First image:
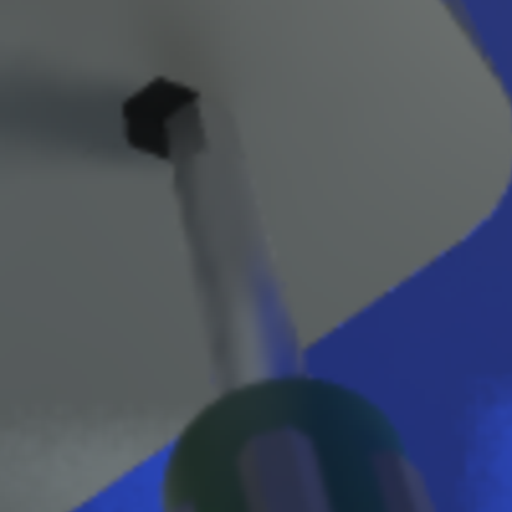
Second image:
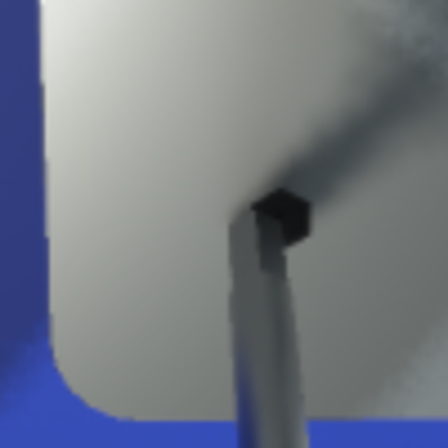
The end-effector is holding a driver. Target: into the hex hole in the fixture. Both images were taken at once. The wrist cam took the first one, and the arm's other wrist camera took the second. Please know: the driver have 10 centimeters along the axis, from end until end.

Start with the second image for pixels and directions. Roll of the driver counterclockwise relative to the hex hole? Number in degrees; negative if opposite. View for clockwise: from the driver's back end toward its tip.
0

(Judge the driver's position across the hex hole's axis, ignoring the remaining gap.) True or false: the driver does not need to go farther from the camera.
True
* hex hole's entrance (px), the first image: (163, 119)
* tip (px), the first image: (200, 134)
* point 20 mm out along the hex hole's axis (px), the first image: (195, 249)
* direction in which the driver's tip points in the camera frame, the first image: [-0.11, -0.56, 0.82]
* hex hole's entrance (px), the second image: (281, 219)
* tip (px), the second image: (255, 235)
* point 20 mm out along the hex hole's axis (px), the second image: (281, 353)
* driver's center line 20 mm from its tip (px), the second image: (267, 373)
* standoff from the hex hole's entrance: 0.3 mm
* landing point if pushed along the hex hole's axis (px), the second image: (255, 233)
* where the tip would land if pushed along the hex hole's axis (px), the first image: (199, 132)
